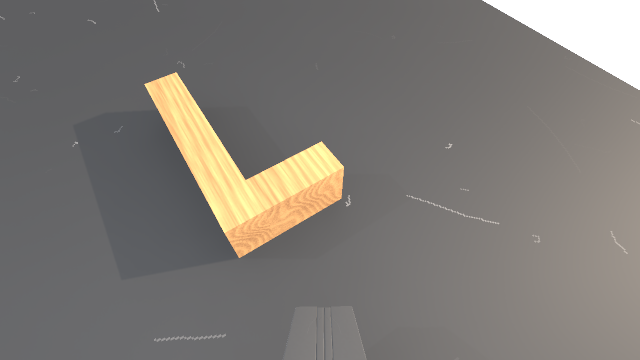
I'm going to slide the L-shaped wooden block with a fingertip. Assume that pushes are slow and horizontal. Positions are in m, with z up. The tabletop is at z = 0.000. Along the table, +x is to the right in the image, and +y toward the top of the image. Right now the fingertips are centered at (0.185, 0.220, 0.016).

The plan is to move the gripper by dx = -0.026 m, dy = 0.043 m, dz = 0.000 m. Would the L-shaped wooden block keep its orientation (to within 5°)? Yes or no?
Yes

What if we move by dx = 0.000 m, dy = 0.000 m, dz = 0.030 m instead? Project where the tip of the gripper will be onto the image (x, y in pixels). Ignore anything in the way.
(323, 312)

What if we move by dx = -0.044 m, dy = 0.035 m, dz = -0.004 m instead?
(193, 227)

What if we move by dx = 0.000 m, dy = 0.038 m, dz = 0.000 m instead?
(323, 212)

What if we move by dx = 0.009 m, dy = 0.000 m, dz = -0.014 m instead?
(355, 345)
